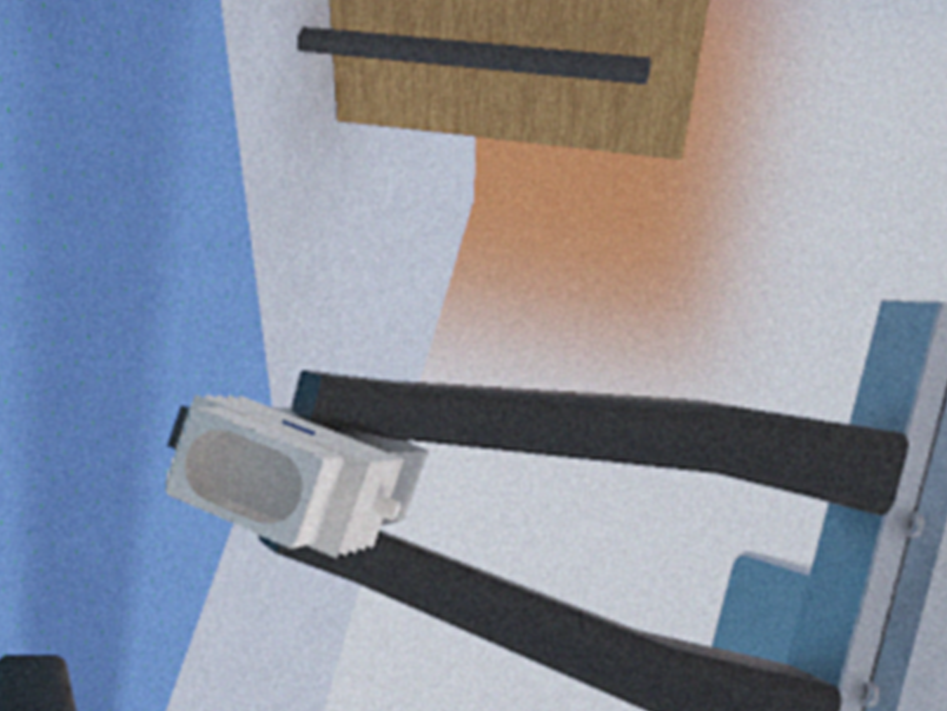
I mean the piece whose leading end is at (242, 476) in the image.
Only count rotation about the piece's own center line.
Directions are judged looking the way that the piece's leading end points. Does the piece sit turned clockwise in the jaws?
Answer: No
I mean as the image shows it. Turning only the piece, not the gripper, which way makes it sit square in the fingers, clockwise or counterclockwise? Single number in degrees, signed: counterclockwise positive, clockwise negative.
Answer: 6
